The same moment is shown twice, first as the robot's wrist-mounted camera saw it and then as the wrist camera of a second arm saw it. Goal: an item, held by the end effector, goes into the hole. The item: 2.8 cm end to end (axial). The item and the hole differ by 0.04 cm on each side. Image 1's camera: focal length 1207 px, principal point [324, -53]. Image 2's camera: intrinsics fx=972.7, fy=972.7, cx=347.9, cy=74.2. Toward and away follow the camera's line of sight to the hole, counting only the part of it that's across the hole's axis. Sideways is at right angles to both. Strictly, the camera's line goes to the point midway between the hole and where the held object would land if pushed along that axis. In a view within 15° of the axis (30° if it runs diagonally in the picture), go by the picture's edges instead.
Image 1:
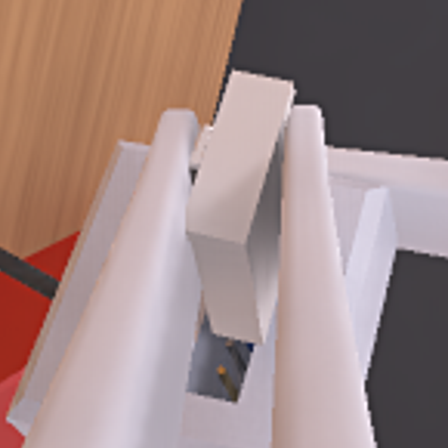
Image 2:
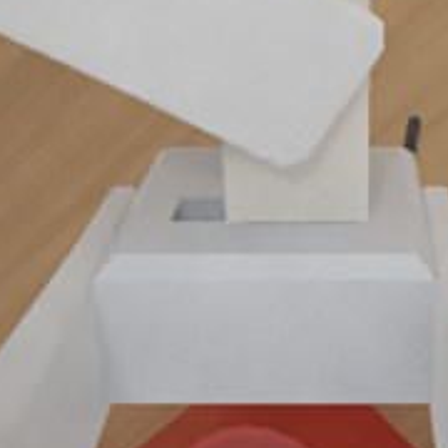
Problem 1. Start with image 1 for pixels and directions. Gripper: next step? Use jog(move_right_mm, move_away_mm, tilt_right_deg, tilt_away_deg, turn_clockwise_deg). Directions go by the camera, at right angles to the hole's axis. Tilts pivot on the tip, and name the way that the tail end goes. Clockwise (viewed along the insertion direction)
jog(-4.7, -3.6, -5, 4, 1)
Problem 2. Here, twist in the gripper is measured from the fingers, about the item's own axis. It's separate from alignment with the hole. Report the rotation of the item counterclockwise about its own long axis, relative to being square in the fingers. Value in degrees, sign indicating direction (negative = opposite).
-16
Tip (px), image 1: [257, 273]
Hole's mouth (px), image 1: [231, 323]
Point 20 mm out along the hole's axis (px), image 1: [191, 240]
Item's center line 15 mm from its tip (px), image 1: [248, 213]
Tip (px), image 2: [298, 210]
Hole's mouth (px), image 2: [247, 209]
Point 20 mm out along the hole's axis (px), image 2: [241, 33]
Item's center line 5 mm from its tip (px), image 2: [297, 170]
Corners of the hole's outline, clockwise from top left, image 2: [180, 197], [319, 197], [317, 221], [170, 221]
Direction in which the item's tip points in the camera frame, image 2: [0.00, 0.92, 0.39]
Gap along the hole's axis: 0.5 mm
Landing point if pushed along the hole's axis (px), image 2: [298, 214]
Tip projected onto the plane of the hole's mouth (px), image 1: [258, 275]
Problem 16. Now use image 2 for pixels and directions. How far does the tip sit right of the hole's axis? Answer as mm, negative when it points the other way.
5.6
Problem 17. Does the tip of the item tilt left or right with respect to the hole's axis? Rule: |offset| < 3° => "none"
none
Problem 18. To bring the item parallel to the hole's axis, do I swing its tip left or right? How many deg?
1° left
